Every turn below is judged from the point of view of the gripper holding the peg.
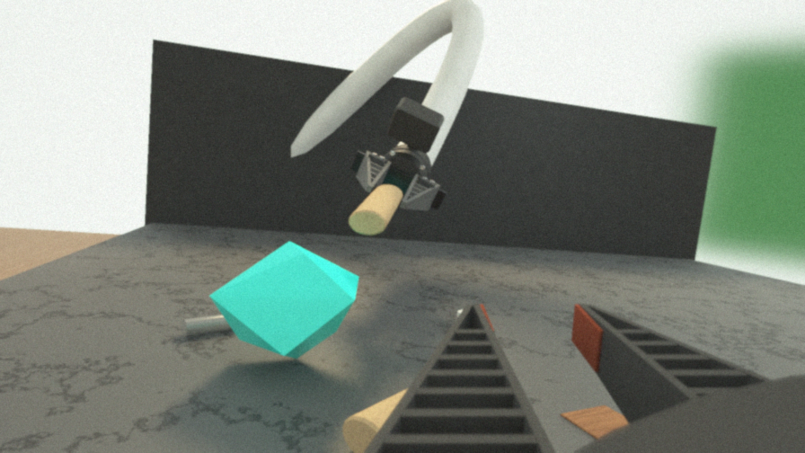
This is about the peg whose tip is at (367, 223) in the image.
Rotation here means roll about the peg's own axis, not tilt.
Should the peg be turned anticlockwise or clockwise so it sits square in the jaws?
anticlockwise
